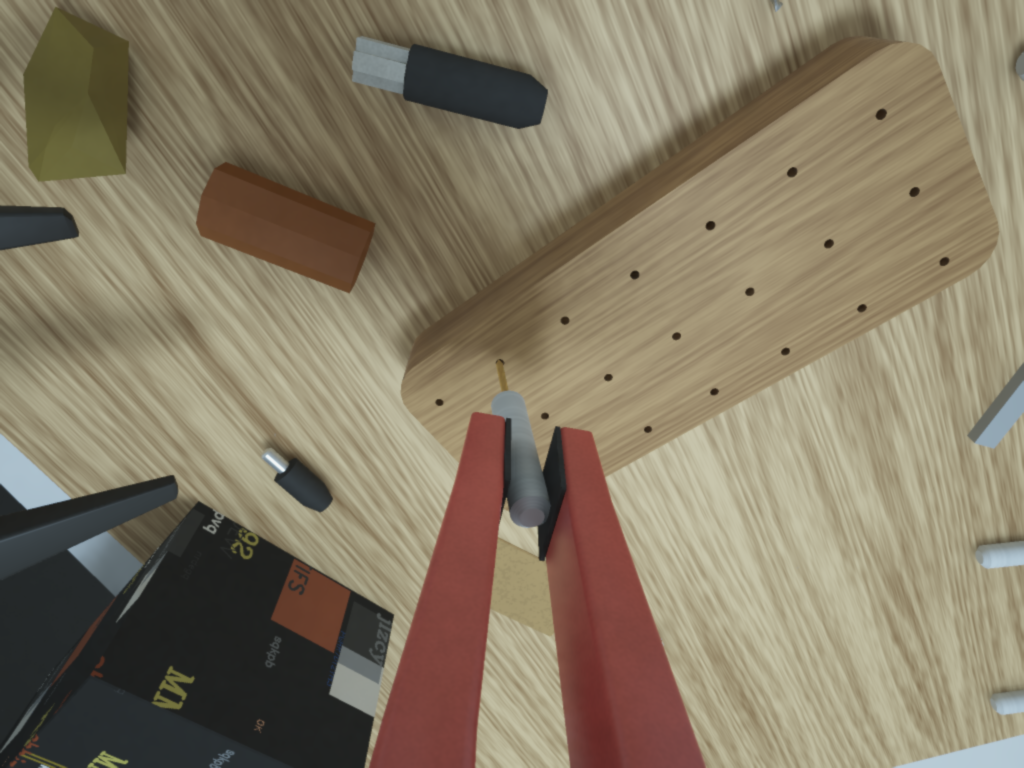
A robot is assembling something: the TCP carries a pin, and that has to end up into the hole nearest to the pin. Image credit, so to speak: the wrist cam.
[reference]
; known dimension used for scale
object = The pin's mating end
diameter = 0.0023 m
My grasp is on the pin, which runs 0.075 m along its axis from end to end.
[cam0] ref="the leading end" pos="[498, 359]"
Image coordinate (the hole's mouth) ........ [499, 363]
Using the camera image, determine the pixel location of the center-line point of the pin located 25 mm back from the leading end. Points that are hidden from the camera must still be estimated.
[507, 401]

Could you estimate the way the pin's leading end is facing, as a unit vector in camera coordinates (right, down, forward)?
[-0.12, -0.53, 0.84]

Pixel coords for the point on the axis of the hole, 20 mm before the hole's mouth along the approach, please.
[498, 394]

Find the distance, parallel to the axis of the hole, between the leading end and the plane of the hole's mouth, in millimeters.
1.9 mm

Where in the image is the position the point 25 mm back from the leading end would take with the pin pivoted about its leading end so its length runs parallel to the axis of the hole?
[496, 400]

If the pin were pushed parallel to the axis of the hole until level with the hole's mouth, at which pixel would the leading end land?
[498, 357]

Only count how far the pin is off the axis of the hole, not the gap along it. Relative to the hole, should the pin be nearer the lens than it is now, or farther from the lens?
Farther

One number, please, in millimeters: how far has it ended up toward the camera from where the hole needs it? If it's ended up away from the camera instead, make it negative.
+2.1 mm

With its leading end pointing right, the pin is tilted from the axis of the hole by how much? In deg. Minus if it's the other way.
-7

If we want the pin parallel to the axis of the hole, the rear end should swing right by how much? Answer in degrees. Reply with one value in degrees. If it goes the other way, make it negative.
-7
